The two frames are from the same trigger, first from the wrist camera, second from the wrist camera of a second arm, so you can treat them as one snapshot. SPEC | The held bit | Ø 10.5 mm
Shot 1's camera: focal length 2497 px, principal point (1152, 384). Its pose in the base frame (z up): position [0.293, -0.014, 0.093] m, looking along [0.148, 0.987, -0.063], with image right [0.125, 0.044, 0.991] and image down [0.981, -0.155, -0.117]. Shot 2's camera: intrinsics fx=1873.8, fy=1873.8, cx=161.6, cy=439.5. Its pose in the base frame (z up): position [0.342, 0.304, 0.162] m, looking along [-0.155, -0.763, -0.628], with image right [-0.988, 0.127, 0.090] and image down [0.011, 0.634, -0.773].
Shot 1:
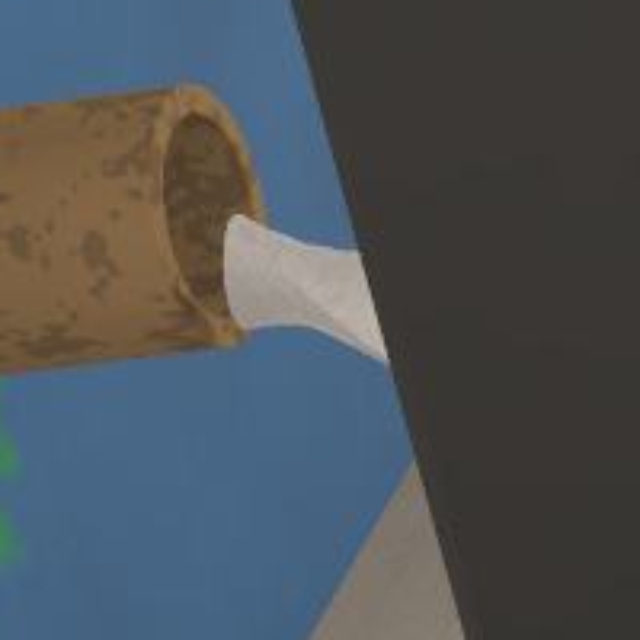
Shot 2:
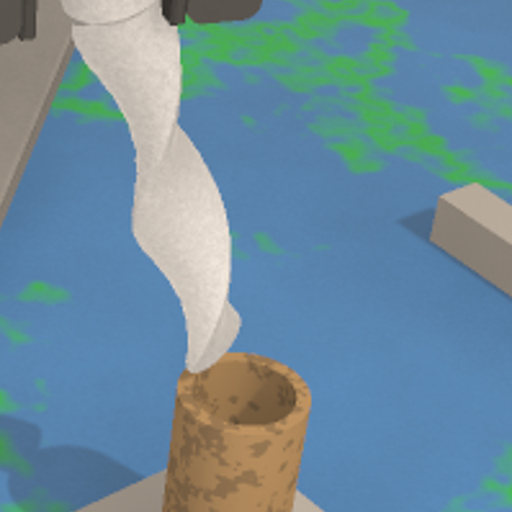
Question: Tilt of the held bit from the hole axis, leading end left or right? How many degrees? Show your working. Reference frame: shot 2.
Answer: Leading end at (213, 342)
30 mm back along its center line: (157, 146)
If it were straight, that would be at (242, 119)
The difference has a component of 79.6 px left
At about 9.28 px/mm, that's 79.6 / 9.28 = 8.6 mm
Its tail end leans asin(8.6 / 30) = 17° that way, so its leading end points right
So: right, 17°
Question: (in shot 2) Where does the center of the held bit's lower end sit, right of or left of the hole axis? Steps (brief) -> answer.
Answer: Leading end at (213, 342), hole at (244, 392)
Gap along the axis ≈ 3.5 mm
Pushed straight in, it lands at (210, 365)
Its miss has a component of 37.4 px left
Scale that way ≈ 8.43 px/mm
Offset = 37.4 / 8.43 = 4.4 mm
So: left
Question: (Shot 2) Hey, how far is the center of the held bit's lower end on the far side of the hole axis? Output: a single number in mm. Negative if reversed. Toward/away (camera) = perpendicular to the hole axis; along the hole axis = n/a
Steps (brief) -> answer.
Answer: Shot 2: leading end at (213, 342), hole at (244, 392)
Shot 1: leading end at (241, 272), hole at (211, 215)
Let g be the gap along the axis, d the offset away from shot 2's camera, and s the offset to the right in shot 2
s ≈ -4.4 mm
In shot 2 it looks 5.4 mm out along the axis: 0.8 g + 0.6 d + 0.01 s = 5.4
In shot 1 it looks 1.1 mm out along the axis: 0.92 g - 0.39 d + 0.08 s = 1.1
Solving: g = 3.5 mm, d = 4.5 mm
So: 4.5
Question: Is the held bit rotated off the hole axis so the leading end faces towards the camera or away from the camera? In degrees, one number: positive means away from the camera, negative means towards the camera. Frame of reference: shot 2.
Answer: 11
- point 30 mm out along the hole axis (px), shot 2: (276, 172)
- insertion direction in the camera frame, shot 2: [-0.09, 0.77, 0.63]
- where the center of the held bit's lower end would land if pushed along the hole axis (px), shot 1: (183, 279)
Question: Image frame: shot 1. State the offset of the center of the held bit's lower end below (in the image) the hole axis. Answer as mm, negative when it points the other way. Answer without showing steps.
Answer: 3.5
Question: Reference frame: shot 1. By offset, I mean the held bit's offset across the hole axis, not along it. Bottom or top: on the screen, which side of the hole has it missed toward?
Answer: bottom
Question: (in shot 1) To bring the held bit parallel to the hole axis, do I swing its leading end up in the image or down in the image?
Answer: down
